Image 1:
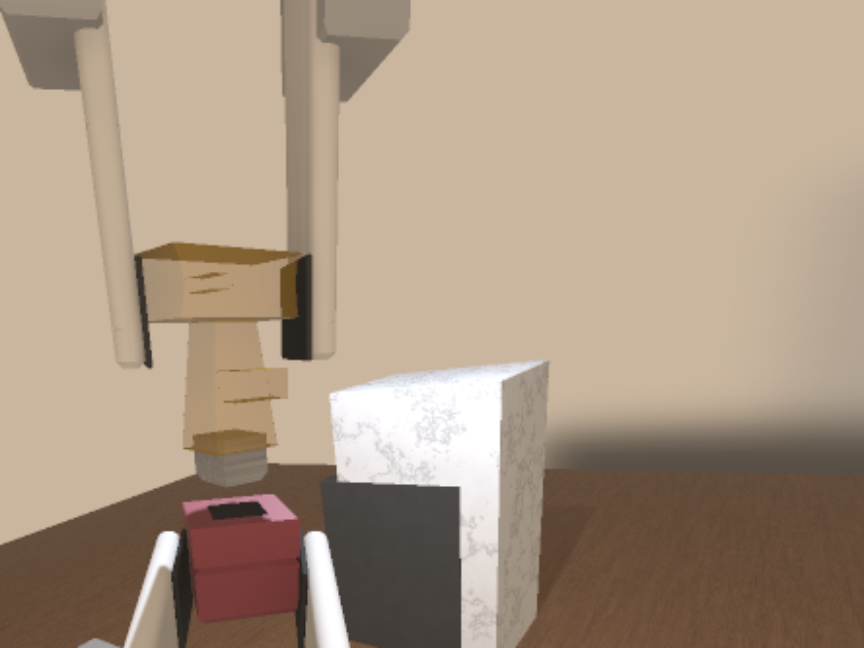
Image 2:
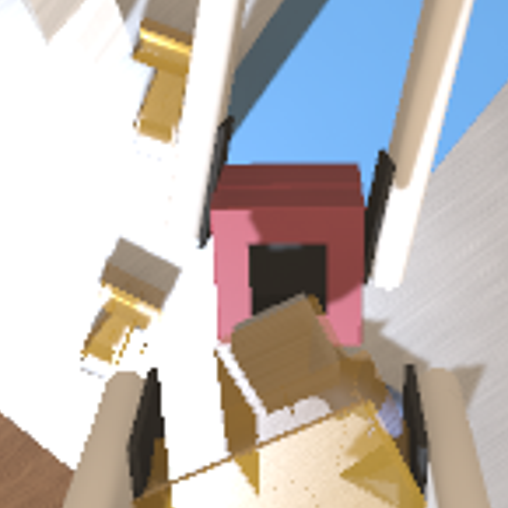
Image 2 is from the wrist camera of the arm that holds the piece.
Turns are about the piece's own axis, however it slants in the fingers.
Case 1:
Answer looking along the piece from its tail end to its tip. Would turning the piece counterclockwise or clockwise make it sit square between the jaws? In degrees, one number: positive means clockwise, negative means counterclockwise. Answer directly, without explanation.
26
